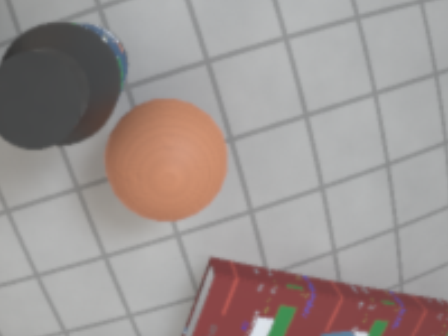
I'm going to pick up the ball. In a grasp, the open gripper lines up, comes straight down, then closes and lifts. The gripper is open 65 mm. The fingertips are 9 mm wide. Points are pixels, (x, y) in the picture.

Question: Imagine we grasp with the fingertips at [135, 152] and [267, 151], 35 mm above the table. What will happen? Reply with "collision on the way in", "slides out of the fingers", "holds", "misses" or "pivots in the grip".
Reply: collision on the way in
